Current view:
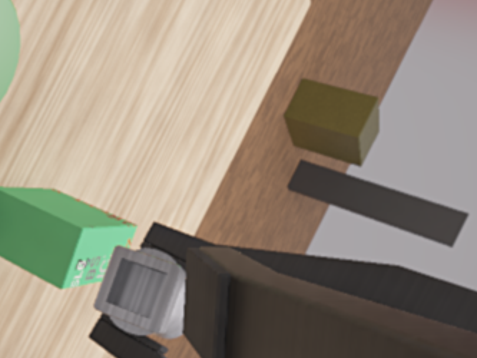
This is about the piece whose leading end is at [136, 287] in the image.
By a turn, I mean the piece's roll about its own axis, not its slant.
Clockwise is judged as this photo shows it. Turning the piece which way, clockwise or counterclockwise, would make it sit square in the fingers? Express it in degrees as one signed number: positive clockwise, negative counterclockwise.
9
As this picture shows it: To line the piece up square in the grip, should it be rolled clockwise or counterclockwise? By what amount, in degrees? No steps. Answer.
Clockwise, 9°
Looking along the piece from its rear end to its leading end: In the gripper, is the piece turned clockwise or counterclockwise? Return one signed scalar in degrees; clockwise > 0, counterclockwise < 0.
9
